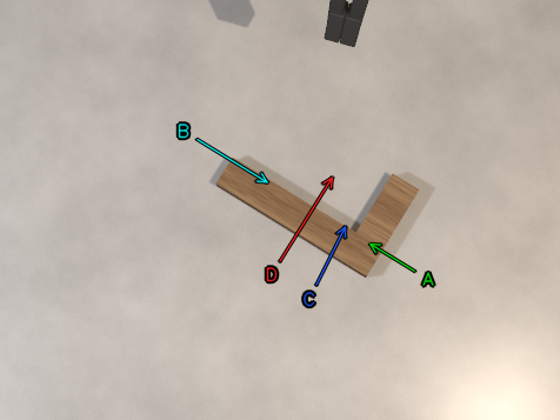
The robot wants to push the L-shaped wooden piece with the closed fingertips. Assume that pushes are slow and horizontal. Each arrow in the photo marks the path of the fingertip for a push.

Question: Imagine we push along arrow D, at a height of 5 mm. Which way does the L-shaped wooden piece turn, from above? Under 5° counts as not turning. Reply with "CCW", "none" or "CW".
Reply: CW
